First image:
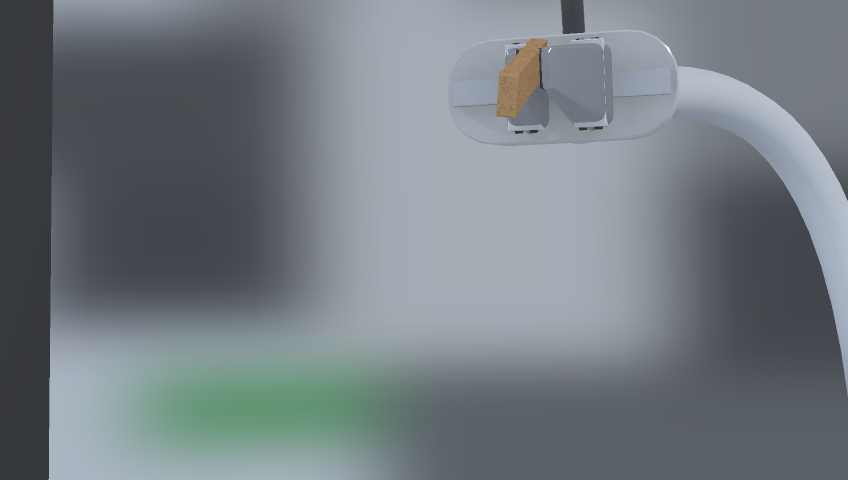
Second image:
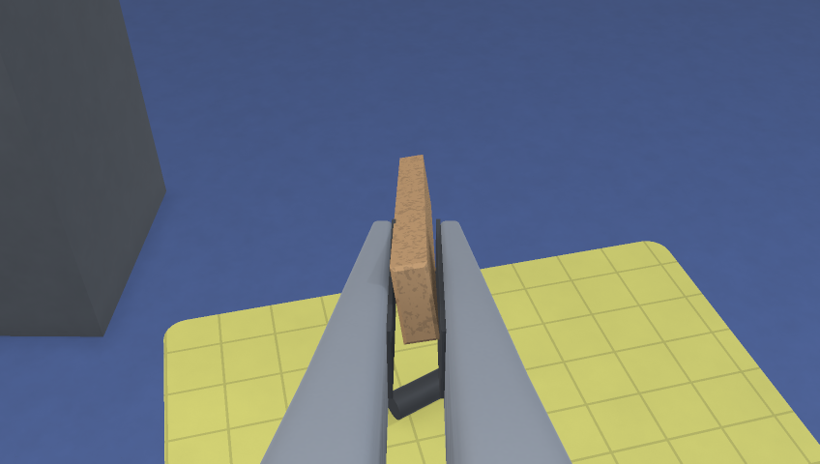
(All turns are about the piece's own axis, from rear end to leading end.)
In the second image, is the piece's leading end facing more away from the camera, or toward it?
away

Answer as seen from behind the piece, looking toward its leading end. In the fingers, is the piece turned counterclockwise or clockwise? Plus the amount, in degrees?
counterclockwise, 9°

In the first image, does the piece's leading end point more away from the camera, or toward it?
toward

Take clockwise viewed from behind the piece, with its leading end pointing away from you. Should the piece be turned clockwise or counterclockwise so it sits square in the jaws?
clockwise

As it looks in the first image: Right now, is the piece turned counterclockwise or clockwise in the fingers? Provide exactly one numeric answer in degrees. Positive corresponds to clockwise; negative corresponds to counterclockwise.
9
